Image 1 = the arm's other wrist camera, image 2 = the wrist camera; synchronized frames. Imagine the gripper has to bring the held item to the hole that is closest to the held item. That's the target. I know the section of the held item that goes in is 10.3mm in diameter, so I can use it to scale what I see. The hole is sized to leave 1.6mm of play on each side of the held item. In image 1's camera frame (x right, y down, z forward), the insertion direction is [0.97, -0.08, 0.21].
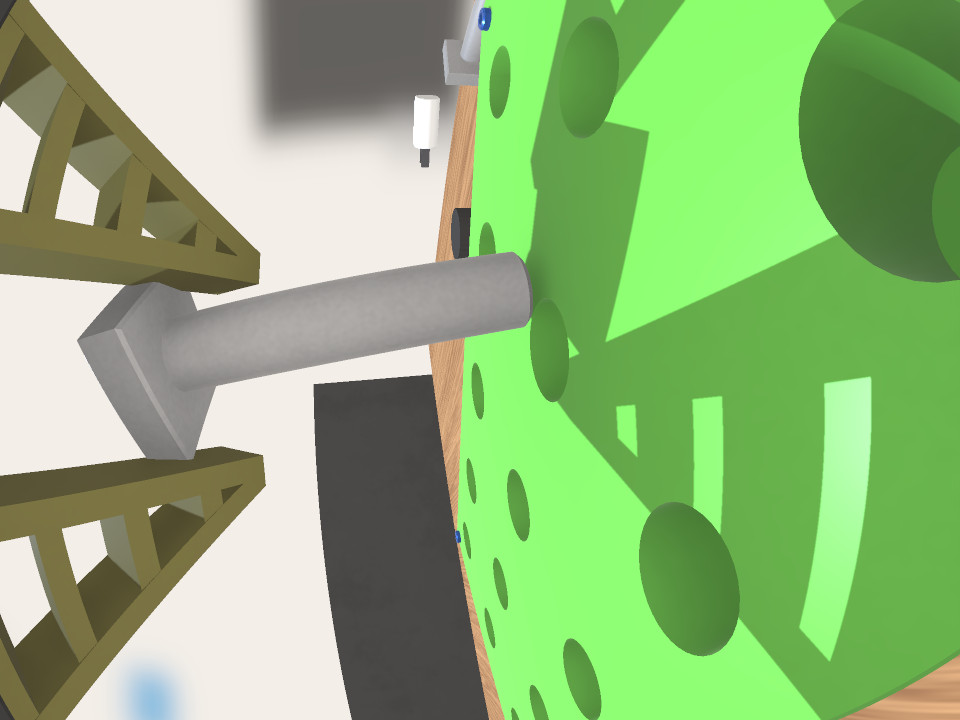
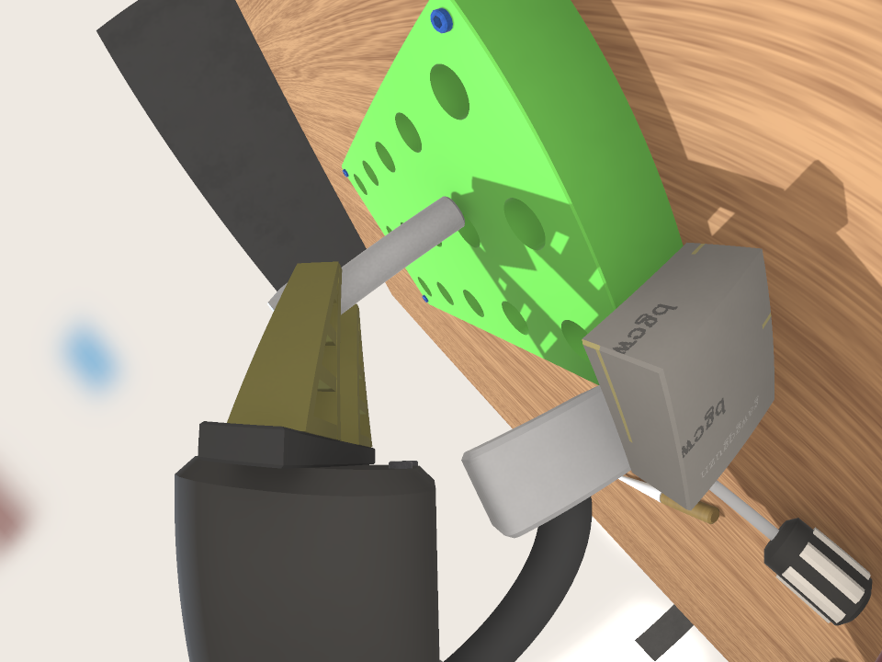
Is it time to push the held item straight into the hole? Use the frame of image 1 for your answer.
Not yet. Tilt the held item's rear end 6° toward the top of the picture, pivoting on its tip. Move the held item 8.2 mm toward the bottom of the picture and 3.4 mm nearer to the camera. Then push it straight in.

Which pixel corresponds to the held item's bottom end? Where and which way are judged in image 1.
(521, 288)

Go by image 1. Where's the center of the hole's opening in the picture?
(547, 350)

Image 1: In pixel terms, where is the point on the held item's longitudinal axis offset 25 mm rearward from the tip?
(333, 321)

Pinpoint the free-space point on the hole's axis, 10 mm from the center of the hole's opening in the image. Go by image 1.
(471, 356)

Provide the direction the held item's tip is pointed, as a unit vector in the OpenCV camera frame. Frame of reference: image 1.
[0.96, -0.19, 0.19]

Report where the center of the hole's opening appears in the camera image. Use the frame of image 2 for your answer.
(465, 228)

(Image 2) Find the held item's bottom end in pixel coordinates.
(455, 210)

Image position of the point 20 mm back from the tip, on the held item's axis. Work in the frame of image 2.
(396, 250)

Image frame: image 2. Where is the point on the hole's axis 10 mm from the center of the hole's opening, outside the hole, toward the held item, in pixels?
(438, 246)

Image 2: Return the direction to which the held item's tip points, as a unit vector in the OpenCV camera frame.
[0.81, -0.59, 0.05]

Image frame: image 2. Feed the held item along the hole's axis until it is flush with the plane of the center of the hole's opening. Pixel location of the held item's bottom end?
(460, 206)

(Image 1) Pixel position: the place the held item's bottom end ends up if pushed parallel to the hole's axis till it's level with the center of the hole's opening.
(534, 288)
